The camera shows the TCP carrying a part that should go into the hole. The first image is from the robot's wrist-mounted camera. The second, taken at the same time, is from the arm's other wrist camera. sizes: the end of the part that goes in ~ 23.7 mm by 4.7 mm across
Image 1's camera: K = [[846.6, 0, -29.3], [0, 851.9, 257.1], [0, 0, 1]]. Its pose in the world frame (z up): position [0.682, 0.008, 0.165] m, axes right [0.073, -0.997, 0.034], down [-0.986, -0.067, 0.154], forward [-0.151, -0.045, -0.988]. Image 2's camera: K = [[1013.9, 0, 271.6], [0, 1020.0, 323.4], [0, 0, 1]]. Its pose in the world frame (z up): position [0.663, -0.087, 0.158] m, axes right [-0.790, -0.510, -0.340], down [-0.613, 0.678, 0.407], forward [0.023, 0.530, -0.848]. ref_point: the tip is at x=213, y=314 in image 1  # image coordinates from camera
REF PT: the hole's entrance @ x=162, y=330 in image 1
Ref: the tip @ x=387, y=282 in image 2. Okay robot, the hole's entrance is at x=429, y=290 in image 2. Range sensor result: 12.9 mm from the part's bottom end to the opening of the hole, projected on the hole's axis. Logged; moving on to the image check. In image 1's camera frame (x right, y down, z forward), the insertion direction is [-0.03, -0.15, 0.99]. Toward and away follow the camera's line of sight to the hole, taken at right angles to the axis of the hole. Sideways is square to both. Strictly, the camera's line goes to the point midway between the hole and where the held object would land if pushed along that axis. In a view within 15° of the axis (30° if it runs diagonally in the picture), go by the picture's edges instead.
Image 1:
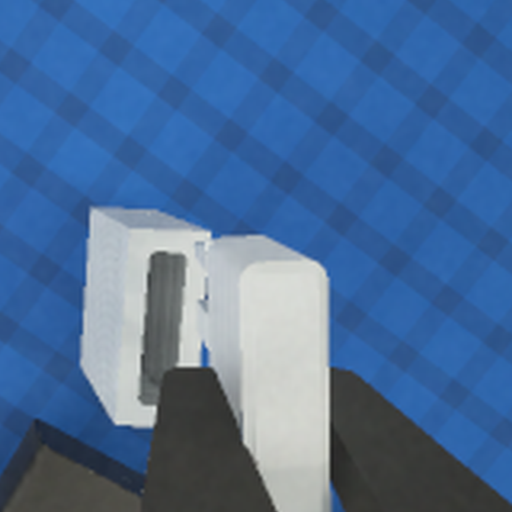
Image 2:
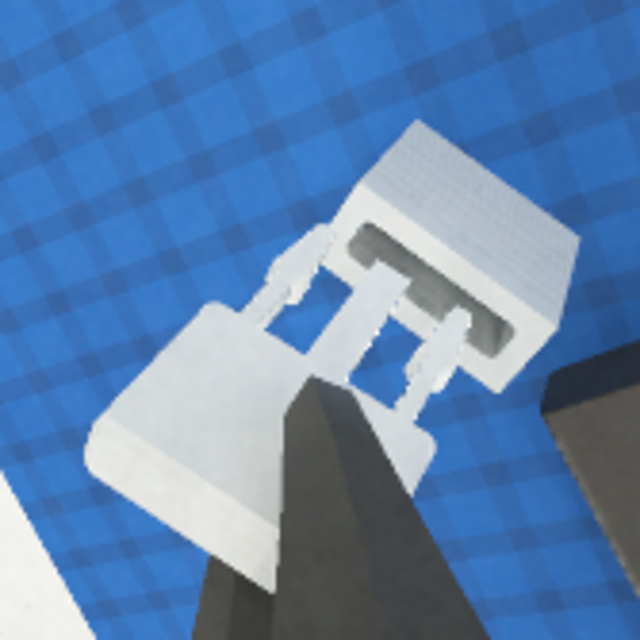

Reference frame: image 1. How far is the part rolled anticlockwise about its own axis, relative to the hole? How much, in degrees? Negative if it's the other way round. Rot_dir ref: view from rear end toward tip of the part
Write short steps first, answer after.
Across its tip, its midline runs from x=196, y=315 to x=230, y=314
Matched to the hole, that would run from x=196, y=313 to x=230, y=315
So it's rolled about 6° anticlockwise
So: +6
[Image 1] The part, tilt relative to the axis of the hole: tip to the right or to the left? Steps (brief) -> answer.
Tip at x=213, y=314
30 mm back along its center line: x=255, y=369
If it were straight, that would be at x=300, y=375
The difference has a component of 44.8 px to the left
At about 9.08 px/mm, that's 44.8 / 9.08 = 4.9 mm
Its rear end leans asin(4.9 / 30) = 9° that way, so its tip points to the right
So: right
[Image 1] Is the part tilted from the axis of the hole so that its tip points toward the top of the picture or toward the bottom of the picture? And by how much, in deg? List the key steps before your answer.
Tip at x=213, y=314
30 mm back along its center line: x=255, y=369
If it were straight, that would be at x=300, y=375
The difference has a component of 5.3 px toward the top of the picture
At about 8.97 px/mm, that's 5.3 / 8.97 = 0.6 mm
Its rear end leans asin(0.6 / 30) = 1° that way, so its tip points toward the bottom of the picture
So: down, 1 deg
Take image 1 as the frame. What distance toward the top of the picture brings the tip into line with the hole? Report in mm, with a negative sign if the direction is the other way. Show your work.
Tip at x=213, y=314, hole at x=162, y=330
Gap along the axis ≈ 12.9 mm
Pushed straight in, it lands at x=187, y=296
Its miss has a component of 33.2 px toward the top of the picture
Scale that way ≈ 6.19 px/mm
Offset = 33.2 / 6.19 = 5.4 mm
So: -5.4
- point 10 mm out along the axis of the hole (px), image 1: x=179, y=346
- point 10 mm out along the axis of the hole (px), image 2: x=413, y=320
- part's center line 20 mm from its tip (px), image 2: x=323, y=372
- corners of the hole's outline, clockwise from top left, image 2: x=366, y=217, x=520, y=330, x=492, y=361, x=342, y=251
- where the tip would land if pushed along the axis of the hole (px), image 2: x=411, y=245
